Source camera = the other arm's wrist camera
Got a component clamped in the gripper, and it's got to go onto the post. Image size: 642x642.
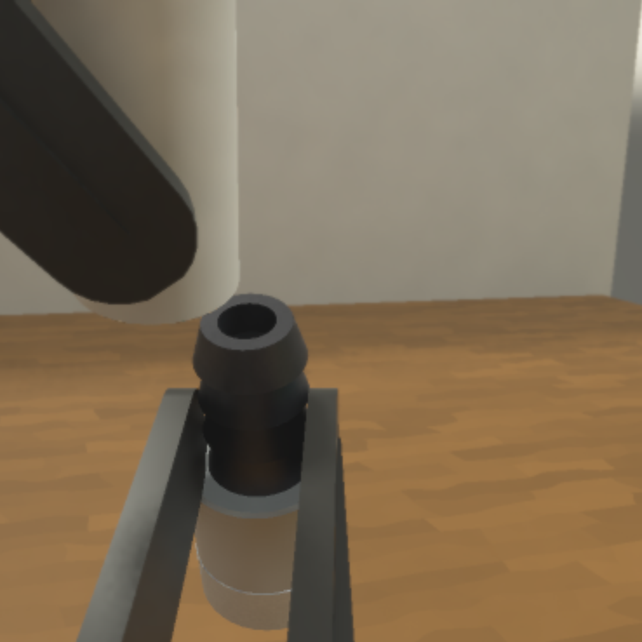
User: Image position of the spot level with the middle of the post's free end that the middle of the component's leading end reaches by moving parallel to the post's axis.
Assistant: (164, 329)

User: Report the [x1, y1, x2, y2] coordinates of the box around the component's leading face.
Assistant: [71, 239, 238, 326]

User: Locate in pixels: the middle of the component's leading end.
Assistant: (156, 280)

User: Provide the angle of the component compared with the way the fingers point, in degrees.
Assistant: 36

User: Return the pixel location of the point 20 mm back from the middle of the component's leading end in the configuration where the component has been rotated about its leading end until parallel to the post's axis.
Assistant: (131, 136)

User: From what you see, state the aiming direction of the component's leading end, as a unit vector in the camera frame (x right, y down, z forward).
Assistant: [-0.07, 0.77, 0.63]

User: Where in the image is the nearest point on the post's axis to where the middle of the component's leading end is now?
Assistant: (242, 272)

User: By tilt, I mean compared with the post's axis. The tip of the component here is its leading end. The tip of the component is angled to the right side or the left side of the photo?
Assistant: It is angled to the left side.

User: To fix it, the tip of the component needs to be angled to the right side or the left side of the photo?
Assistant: It needs to be angled to the right side.

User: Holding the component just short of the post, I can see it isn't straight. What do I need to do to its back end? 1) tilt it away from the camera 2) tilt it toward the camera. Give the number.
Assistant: 2

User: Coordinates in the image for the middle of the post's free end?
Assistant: (247, 320)

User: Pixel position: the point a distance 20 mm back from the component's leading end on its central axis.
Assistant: (145, 132)
